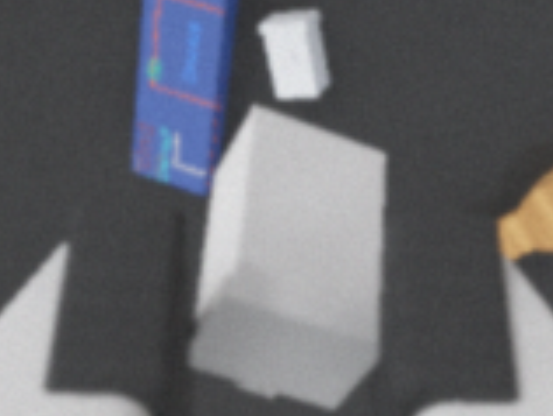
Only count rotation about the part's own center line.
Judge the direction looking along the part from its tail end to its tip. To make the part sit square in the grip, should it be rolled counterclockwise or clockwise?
Counterclockwise
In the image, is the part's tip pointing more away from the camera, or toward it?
Away
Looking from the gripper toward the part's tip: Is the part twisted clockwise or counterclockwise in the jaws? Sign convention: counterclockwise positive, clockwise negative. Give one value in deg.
-23
